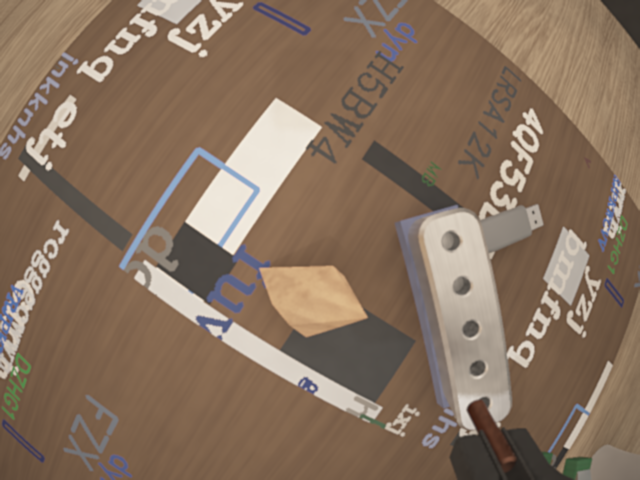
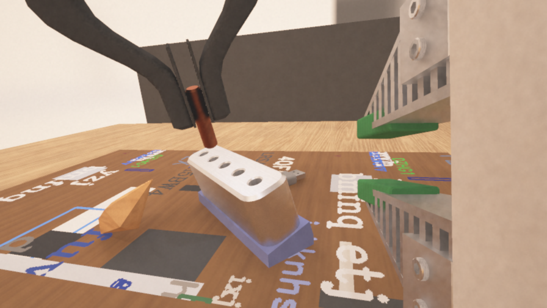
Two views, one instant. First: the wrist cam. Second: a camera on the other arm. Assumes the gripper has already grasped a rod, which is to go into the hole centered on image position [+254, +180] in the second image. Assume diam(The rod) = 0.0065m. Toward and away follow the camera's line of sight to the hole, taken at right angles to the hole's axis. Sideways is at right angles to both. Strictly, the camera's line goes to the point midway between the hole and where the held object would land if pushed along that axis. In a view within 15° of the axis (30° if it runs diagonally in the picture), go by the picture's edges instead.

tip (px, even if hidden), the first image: x=474, y=405
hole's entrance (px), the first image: x=483, y=405
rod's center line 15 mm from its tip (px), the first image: x=490, y=435
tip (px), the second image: x=211, y=145
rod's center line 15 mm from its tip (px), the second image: x=202, y=117
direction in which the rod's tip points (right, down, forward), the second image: [0.14, 0.82, 0.56]
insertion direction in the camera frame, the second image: [0.28, 0.86, 0.42]
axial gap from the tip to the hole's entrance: 20 mm
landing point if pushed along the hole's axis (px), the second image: x=226, y=181
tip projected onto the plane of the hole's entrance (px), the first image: x=459, y=380

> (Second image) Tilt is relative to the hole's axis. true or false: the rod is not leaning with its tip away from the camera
false

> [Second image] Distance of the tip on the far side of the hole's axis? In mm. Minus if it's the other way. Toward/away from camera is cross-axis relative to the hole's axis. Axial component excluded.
11

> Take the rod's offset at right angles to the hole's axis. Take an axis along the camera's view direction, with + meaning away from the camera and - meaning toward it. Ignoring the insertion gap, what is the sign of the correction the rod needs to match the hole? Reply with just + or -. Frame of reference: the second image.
-

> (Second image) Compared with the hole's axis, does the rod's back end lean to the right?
yes

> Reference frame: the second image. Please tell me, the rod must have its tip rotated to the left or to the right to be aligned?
To the right.

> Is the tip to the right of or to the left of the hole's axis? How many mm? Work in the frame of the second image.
13 mm left

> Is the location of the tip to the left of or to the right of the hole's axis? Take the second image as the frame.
left

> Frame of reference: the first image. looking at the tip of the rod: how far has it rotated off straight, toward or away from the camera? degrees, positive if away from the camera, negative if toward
-11°

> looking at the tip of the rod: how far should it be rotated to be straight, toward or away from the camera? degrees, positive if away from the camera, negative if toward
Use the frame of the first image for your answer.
+11°
